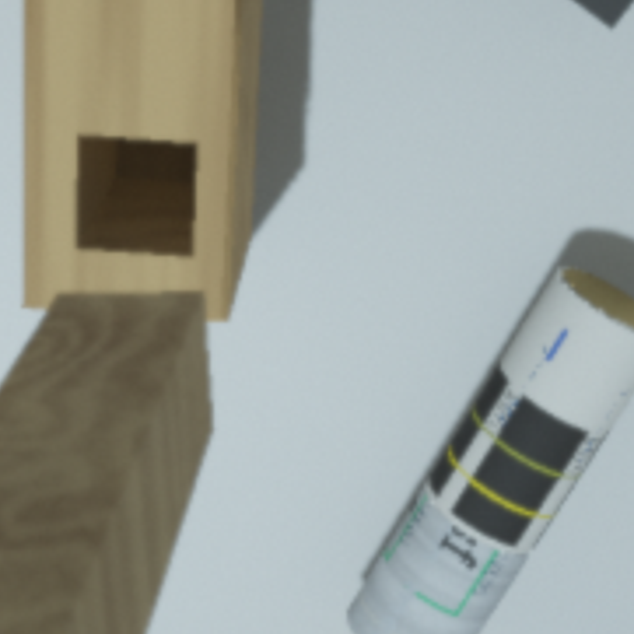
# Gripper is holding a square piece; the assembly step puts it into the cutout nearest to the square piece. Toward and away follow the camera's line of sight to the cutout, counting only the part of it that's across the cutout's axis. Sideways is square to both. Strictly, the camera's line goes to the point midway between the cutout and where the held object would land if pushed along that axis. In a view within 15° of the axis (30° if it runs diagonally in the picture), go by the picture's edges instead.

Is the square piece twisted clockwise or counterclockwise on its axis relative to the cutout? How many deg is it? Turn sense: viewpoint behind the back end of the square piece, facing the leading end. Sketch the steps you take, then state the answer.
Across its leading end, its midline runs from (63, 362) to (210, 360)
Matched to the cutout, that would run from (63, 355) to (210, 367)
So it's rolled about 6° counterclockwise
Final answer: 6° counterclockwise
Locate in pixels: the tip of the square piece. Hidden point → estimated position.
(136, 361)
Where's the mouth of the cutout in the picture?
(136, 196)
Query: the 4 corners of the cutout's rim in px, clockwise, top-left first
(76, 133), (198, 142), (193, 257), (75, 249)
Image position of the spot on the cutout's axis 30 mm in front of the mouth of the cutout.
(102, 262)
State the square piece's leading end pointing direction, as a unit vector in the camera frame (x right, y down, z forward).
[0.02, -0.34, 0.94]
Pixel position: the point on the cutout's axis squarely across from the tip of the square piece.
(57, 349)
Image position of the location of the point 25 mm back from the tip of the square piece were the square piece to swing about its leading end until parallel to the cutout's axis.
(101, 452)
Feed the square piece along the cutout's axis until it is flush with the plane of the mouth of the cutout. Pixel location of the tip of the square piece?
(197, 206)
